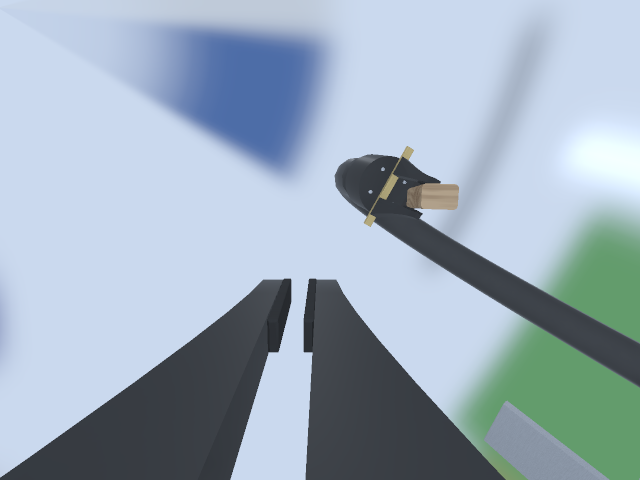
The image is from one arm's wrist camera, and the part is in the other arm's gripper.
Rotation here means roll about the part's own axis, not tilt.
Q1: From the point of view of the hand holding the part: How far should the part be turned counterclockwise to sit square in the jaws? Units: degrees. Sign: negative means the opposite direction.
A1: 27

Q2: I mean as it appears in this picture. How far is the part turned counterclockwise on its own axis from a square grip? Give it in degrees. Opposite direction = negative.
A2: 27
